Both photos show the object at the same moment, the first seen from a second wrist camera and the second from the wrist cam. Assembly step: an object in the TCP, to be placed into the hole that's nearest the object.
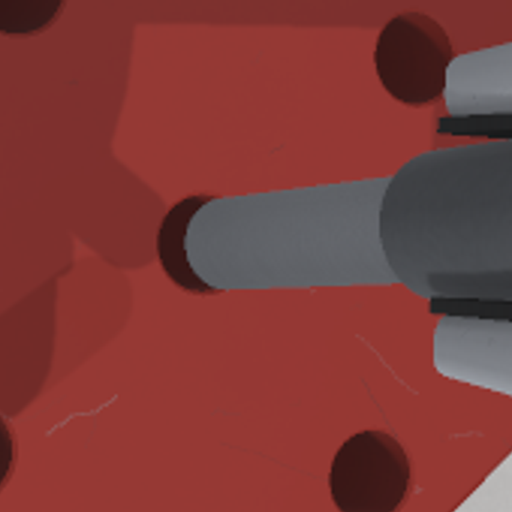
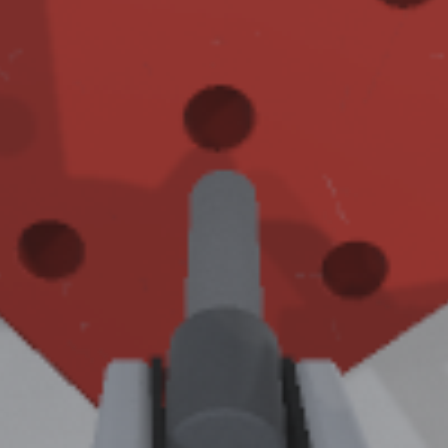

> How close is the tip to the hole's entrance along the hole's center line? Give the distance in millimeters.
16.6 mm
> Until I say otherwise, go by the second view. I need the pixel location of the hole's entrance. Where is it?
(218, 120)
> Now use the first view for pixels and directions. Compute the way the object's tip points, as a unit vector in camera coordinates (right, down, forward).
[-0.52, 0.02, 0.85]
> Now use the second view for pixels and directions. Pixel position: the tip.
(223, 199)
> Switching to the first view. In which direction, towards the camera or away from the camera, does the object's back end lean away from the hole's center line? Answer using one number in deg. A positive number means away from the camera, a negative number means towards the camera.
0
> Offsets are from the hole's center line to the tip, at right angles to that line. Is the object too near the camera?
Yes
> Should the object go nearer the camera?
No
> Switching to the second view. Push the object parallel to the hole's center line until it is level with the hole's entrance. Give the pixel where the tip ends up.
(217, 152)
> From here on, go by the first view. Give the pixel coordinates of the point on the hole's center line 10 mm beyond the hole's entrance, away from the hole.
(245, 245)
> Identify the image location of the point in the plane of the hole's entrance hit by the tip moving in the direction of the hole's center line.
(160, 240)
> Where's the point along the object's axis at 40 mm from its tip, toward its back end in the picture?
(439, 226)
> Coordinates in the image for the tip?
(227, 243)
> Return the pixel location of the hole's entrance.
(204, 243)
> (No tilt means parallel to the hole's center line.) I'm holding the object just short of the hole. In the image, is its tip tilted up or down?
Down
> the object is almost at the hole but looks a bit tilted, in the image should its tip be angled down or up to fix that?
its tip should be angled up.
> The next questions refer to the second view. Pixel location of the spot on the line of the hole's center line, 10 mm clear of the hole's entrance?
(222, 146)
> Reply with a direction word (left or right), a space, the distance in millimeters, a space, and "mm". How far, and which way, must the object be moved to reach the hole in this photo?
right 0.9 mm
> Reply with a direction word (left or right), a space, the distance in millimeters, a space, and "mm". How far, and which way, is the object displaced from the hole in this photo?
left 0.9 mm
